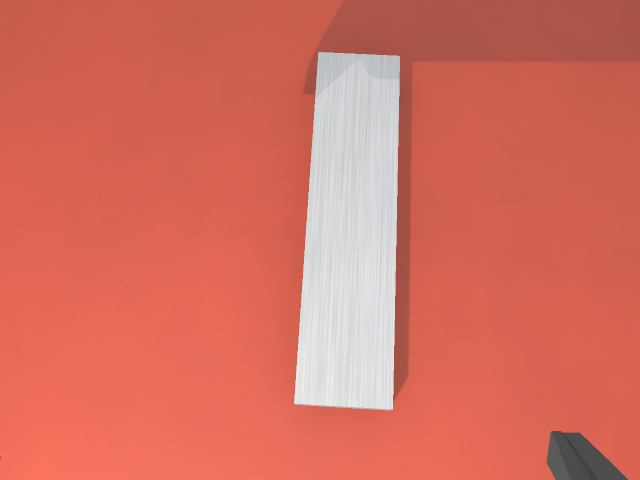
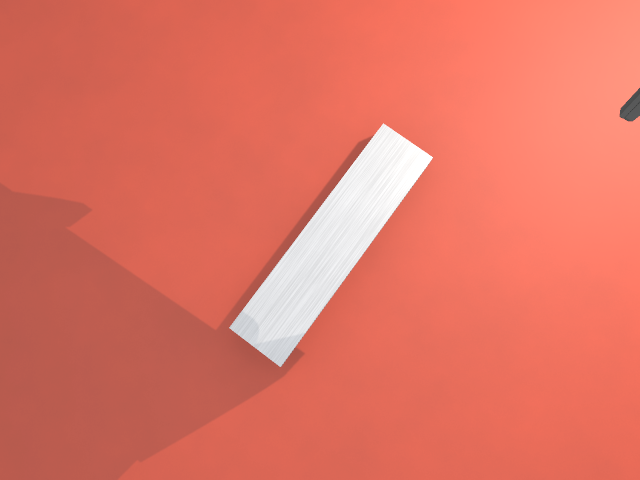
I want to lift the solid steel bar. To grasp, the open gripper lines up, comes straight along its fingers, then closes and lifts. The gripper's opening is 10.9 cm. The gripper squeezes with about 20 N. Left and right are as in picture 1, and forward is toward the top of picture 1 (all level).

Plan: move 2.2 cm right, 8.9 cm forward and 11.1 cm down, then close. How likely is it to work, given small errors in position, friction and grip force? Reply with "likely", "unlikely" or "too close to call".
unlikely
